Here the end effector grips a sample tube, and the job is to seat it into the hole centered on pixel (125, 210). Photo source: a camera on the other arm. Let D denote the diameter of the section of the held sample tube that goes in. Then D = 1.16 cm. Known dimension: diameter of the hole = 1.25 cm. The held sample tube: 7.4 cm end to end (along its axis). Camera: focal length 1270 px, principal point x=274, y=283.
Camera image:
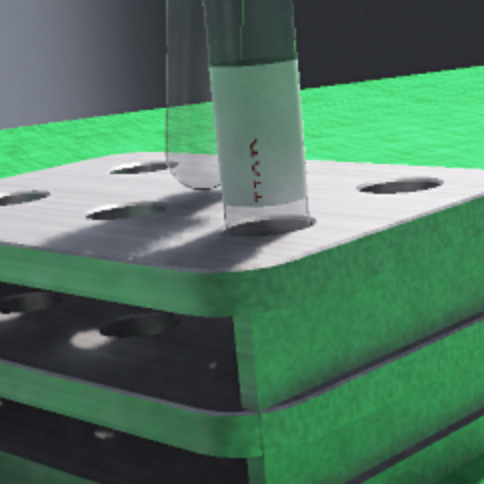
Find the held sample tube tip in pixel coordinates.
x=201, y=189

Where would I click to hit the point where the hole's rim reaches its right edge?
x=166, y=206

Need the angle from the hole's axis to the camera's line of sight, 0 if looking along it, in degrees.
80°

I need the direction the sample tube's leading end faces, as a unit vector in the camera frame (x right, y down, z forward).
[-0.03, 0.98, 0.19]

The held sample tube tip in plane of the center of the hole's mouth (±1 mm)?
Yes

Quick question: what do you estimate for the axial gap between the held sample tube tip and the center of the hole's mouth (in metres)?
0.0008 m

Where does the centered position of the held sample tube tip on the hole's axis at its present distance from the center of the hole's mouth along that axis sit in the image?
x=125, y=204

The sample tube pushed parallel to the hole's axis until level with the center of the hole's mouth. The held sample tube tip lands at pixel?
x=201, y=194

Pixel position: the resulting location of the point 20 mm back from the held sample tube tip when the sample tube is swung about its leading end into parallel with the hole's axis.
x=188, y=61

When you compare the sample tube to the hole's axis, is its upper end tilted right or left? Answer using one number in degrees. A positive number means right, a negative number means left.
+7

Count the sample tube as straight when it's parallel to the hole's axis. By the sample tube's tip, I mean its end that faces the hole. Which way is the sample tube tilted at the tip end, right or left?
Left

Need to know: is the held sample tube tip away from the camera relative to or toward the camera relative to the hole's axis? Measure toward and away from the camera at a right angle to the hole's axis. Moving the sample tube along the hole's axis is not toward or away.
Away

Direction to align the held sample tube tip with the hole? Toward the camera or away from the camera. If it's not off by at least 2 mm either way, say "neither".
Toward

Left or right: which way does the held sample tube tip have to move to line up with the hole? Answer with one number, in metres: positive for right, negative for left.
-0.0119

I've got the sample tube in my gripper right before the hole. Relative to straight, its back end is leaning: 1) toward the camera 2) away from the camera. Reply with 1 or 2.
2

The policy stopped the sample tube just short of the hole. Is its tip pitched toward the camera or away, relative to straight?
Its tip is pitched toward the camera.
